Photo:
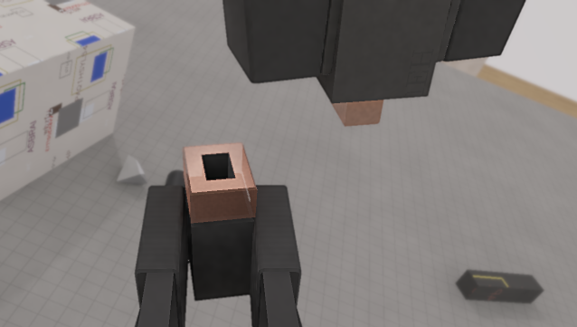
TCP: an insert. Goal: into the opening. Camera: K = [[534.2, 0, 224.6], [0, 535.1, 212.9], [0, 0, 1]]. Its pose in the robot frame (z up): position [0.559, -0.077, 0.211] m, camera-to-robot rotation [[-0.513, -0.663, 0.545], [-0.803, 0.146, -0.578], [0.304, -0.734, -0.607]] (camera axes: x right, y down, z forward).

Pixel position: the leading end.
[353, 112]
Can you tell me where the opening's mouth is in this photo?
[217, 166]
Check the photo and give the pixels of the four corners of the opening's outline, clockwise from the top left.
[201, 154], [228, 152], [235, 177], [206, 180]
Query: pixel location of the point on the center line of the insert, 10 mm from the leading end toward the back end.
[362, 49]
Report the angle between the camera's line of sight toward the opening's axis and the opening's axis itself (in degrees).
53 degrees
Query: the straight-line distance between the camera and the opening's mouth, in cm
11.0 cm
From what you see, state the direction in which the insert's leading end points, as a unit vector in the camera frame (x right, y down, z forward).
[0.02, 0.78, 0.63]
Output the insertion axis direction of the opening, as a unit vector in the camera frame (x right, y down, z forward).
[-0.01, 0.74, 0.67]
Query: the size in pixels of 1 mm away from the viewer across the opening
3.0
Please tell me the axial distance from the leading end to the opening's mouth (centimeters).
2.24 cm
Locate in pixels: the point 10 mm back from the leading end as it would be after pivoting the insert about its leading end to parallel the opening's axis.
[365, 51]
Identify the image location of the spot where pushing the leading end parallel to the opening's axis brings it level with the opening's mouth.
[332, 219]
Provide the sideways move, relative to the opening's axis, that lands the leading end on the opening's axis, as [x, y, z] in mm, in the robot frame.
[24.3, 8.5, -5.6]
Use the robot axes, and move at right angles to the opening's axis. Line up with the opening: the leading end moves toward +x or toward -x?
+x
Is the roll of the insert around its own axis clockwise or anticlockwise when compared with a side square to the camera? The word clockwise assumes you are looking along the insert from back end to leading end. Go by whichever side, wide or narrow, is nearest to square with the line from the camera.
anticlockwise
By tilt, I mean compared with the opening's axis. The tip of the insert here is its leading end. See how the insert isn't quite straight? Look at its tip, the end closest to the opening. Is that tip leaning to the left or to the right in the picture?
Right
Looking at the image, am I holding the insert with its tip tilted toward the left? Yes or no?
No
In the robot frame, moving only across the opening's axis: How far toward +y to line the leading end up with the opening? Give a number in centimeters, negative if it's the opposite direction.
0.85
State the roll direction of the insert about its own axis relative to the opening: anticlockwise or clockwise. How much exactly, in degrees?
clockwise, 2 degrees
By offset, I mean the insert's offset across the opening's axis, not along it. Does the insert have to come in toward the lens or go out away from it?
out
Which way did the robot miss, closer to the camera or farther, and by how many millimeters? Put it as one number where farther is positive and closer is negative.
-13.3 mm
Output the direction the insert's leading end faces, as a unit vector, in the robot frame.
[-0.18, -0.26, -0.95]
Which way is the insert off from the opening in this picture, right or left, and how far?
Right, 22.8 mm
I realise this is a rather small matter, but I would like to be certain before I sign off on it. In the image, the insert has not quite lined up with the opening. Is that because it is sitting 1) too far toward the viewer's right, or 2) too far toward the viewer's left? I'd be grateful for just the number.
1
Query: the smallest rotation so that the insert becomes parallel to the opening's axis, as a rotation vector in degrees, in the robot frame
[0, -3, 1]
